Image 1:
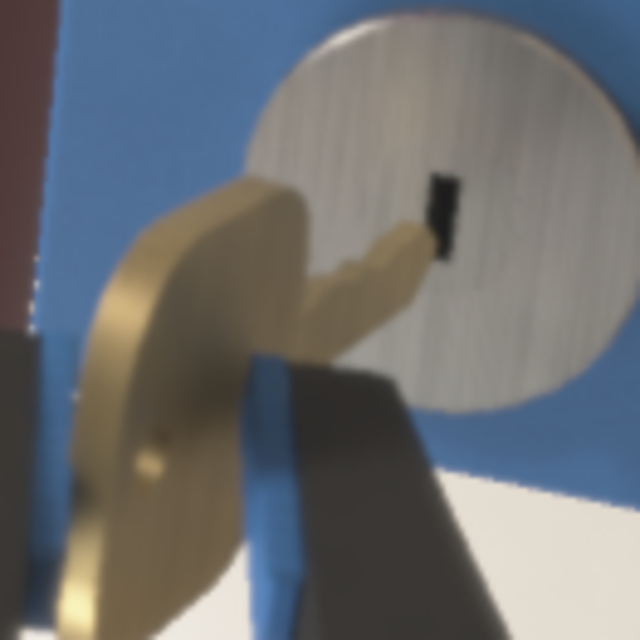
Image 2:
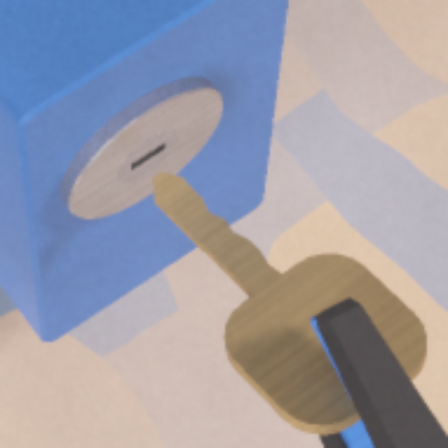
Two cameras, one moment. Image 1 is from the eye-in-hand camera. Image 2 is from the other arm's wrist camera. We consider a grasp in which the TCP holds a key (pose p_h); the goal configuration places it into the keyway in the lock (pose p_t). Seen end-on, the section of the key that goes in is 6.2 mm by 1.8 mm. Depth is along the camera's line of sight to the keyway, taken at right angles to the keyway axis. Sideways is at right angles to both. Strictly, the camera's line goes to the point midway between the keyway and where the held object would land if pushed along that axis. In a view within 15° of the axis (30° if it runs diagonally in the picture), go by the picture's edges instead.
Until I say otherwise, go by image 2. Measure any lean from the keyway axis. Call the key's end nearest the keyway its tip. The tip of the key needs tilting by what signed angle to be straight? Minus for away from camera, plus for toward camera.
+10°

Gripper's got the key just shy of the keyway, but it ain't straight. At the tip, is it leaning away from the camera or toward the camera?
Away

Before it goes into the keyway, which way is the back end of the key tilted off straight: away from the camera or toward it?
The back end is tilted 10° toward the camera.

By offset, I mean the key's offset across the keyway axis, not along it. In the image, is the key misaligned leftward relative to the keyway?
Yes

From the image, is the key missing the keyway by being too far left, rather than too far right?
Yes

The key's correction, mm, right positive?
1 mm

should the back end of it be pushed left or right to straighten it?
left

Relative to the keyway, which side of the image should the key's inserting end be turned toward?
Right

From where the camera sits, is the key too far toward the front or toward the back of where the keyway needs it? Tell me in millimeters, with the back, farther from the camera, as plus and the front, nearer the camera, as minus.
-1 mm

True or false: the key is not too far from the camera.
True

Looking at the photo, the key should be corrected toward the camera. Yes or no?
No
